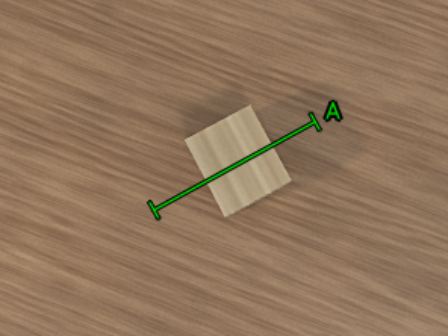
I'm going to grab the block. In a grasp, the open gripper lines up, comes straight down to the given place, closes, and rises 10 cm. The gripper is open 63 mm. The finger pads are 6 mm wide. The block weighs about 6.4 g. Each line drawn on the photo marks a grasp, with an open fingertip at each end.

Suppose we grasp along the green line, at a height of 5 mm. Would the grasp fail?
No.
